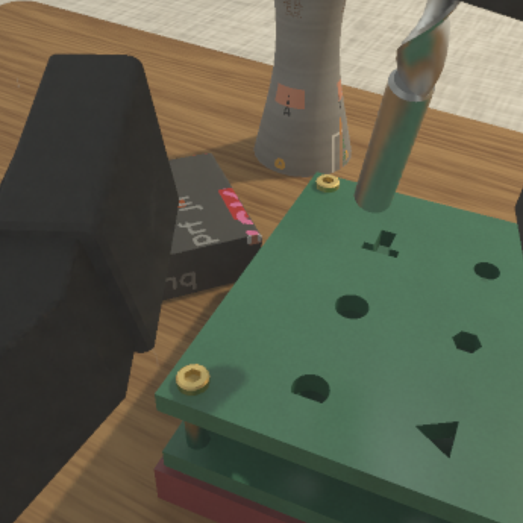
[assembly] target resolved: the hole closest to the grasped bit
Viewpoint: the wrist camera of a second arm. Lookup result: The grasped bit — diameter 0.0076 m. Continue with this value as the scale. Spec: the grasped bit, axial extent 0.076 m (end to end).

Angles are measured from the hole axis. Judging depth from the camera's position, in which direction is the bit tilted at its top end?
Toward the camera's position

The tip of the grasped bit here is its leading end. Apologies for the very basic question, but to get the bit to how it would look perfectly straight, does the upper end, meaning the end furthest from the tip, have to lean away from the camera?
Yes

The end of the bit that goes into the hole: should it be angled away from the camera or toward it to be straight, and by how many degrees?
Toward the camera, 20°

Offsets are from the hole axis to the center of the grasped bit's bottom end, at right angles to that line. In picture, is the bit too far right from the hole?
Yes

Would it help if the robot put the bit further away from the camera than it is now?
Yes

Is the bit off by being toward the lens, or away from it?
Toward the lens, 2 mm.

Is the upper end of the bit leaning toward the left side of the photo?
No
